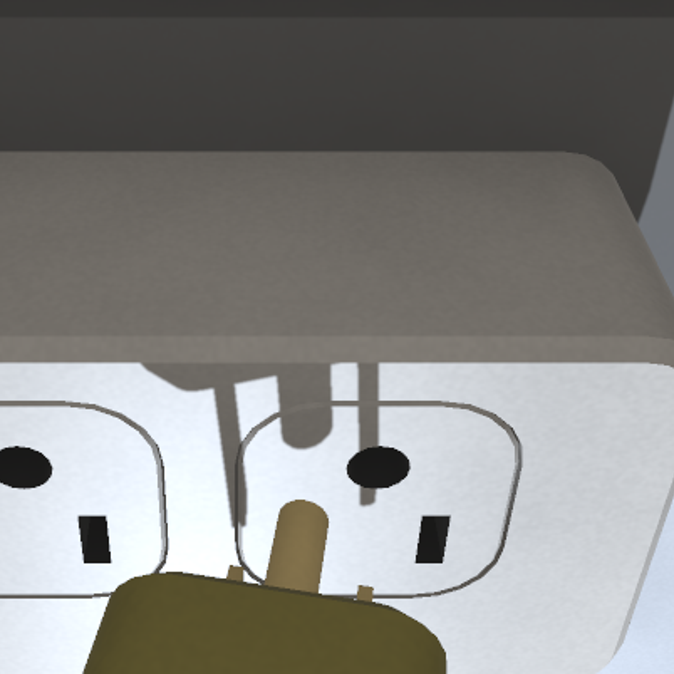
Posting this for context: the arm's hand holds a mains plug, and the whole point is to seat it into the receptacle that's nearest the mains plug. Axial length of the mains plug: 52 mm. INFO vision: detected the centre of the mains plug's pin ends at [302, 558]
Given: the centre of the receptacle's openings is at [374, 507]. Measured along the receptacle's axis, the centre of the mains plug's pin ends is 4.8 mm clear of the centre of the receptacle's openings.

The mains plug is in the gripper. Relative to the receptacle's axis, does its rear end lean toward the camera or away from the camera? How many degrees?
Toward, 7°

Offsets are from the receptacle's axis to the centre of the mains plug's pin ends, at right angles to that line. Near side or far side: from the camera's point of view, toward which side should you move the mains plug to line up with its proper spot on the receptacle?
Near side

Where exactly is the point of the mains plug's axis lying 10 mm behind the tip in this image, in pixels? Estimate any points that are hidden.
[287, 645]

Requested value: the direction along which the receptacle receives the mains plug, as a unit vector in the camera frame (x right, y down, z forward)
[0.00, -0.57, 0.82]

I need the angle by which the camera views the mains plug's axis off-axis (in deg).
48°

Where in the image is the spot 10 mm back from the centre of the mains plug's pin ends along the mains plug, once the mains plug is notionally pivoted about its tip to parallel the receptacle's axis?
[307, 654]

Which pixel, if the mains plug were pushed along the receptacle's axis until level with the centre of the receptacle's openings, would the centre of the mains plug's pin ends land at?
[299, 518]

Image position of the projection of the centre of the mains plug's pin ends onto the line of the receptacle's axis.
[379, 548]
